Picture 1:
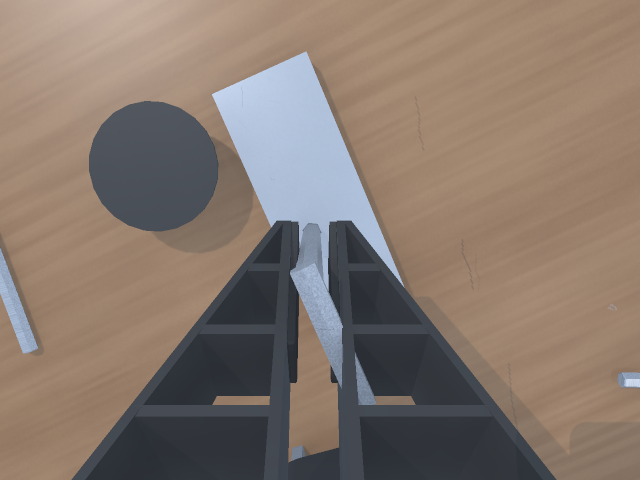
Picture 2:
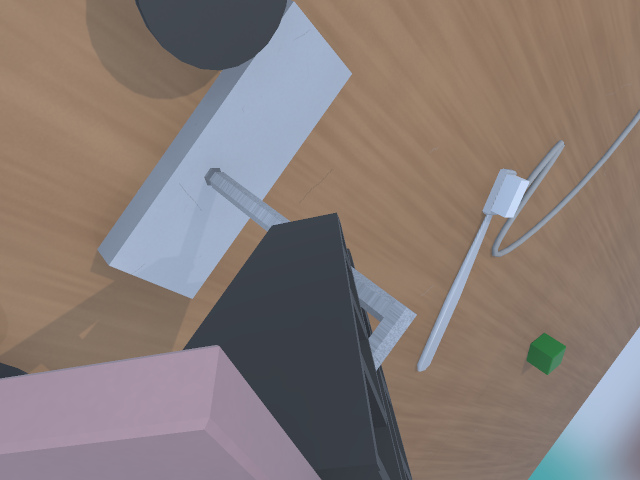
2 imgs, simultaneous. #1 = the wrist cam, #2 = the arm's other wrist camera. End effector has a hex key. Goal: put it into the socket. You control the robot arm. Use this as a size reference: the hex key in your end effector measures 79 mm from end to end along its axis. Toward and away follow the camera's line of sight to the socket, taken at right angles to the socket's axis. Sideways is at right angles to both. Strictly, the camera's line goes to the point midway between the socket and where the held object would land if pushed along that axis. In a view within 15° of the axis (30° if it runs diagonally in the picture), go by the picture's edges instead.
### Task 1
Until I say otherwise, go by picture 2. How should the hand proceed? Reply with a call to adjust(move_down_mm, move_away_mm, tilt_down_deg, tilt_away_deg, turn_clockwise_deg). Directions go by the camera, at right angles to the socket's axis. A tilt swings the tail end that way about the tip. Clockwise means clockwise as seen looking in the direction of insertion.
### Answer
adjust(0.1, 0.0, 0, 0, 0)
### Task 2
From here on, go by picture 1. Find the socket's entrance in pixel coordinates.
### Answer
(311, 231)
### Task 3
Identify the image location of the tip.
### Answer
(311, 232)
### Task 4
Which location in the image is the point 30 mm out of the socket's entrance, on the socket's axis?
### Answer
(310, 244)
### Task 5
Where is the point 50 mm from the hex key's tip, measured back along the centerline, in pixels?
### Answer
(310, 257)
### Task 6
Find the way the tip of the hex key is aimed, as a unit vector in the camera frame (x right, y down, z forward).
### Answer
[0.00, -0.15, 0.99]
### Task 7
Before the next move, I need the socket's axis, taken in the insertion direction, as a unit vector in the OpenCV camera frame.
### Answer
[0.01, -0.15, 0.99]
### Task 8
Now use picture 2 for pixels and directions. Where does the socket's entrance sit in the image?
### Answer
(213, 176)
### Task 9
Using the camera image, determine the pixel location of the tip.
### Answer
(217, 179)
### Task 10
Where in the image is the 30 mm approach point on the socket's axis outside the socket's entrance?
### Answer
(267, 218)
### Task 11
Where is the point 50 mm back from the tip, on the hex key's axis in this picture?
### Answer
(319, 258)
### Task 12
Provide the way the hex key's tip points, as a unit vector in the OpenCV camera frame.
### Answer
[-0.60, -0.46, 0.65]
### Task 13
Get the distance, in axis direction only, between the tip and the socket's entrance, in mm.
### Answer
2 mm
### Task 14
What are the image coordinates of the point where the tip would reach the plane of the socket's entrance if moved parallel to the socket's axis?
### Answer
(213, 176)
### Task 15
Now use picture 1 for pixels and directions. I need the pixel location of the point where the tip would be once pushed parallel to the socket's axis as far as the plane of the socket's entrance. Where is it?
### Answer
(311, 231)
